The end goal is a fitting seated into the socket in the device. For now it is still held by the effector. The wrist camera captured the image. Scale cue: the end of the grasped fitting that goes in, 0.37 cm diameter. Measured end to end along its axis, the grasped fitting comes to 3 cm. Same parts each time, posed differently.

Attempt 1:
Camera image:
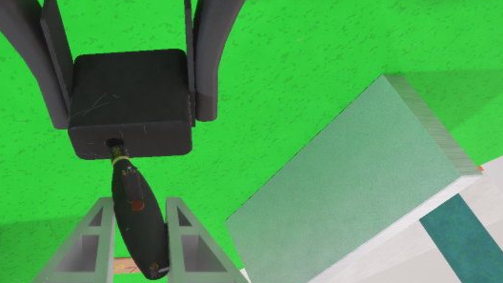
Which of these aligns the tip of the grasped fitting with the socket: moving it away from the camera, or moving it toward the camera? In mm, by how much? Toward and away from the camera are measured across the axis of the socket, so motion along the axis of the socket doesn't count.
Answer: away, 2.3 mm
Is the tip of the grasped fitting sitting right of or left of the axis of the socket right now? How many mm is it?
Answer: right, 0.7 mm
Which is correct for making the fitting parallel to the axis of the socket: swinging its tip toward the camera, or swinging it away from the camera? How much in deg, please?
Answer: toward, 20°
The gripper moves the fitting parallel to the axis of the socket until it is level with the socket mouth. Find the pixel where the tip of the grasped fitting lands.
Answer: [118, 138]

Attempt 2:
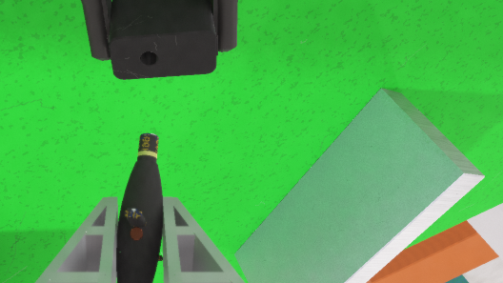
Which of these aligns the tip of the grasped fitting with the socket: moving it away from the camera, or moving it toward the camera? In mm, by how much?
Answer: away, 5.6 mm
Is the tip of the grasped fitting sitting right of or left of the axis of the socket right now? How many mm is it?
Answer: left, 0.2 mm
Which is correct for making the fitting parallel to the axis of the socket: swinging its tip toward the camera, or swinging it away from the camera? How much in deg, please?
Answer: away, 21°
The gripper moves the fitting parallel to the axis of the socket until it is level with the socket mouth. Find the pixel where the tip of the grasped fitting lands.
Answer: [147, 40]

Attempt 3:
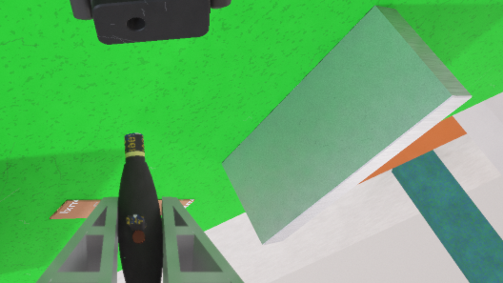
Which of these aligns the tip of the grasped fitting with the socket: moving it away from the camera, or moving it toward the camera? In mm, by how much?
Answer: toward, 0.2 mm
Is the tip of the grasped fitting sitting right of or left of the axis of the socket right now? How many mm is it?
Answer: left, 1.3 mm
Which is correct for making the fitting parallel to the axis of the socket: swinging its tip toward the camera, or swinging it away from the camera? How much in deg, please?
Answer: away, 13°
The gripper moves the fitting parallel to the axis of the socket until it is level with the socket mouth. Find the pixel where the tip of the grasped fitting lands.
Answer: [130, 25]

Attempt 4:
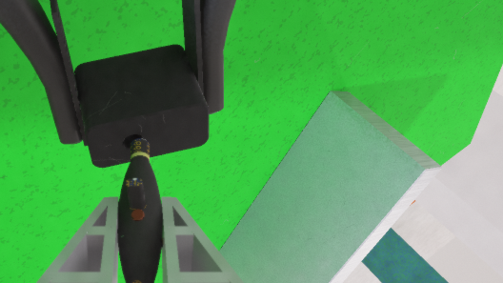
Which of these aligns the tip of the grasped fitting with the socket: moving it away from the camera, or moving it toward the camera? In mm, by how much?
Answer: away, 1.3 mm
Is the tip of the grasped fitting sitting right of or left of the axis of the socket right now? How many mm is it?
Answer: right, 1.2 mm
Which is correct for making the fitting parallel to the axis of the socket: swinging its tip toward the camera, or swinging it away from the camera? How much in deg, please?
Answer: toward, 2°
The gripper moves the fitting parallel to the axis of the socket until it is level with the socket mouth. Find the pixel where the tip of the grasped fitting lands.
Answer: [137, 136]

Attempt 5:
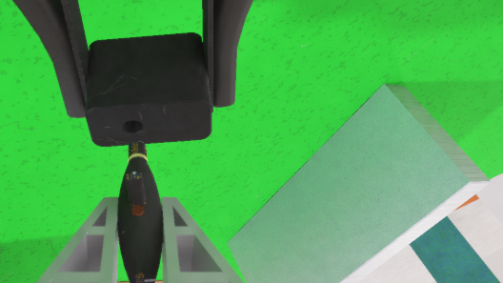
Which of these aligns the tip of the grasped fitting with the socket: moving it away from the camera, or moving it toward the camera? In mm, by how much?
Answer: toward, 1.3 mm
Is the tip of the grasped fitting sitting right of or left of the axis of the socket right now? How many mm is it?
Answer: right, 0.8 mm
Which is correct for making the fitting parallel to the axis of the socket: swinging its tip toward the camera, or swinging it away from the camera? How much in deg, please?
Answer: toward, 11°
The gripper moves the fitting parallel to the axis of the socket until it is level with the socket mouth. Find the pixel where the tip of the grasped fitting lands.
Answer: [136, 131]

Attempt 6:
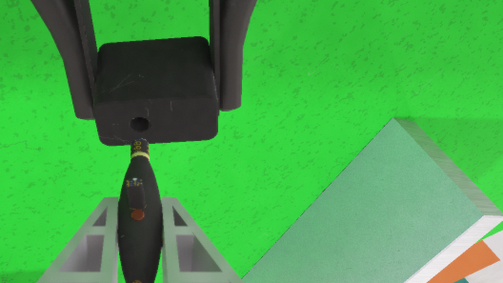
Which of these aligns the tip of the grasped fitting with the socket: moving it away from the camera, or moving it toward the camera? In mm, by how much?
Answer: 0.0 mm
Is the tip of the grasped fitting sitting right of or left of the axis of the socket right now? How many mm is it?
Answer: 0.0 mm
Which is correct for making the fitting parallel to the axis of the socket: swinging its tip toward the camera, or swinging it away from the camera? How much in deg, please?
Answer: 0°
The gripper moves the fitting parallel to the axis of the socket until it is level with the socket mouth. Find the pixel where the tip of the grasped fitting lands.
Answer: [139, 124]

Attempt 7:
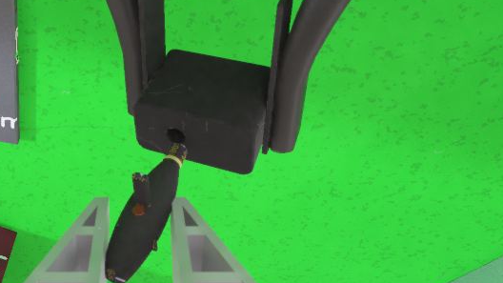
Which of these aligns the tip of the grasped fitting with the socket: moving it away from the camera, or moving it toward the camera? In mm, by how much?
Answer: 0.0 mm
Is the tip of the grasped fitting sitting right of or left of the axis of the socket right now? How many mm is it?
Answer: right, 2.0 mm
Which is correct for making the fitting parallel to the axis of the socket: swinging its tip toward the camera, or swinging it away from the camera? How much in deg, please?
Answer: 0°
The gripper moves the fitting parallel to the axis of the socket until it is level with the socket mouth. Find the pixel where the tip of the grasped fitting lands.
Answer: [183, 141]
